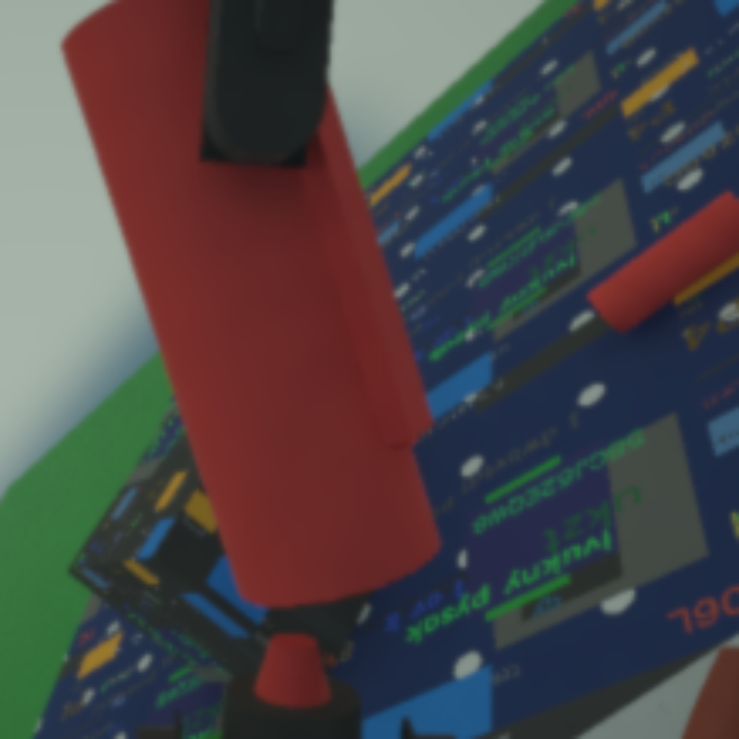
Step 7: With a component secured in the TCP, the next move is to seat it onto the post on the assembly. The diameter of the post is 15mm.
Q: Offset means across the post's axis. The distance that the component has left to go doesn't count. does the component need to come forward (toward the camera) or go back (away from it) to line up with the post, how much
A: back, 2.6 mm
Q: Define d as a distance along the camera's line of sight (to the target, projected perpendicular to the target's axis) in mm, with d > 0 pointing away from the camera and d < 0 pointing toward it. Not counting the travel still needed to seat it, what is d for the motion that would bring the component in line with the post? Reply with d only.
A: 2.6
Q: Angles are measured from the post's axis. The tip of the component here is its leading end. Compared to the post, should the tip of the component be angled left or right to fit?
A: Left.
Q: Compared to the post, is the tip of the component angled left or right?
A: Right.
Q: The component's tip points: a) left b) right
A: b
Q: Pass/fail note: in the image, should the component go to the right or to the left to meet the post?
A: To the left
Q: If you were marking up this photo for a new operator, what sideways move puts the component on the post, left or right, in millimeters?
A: Left, 4.0 mm
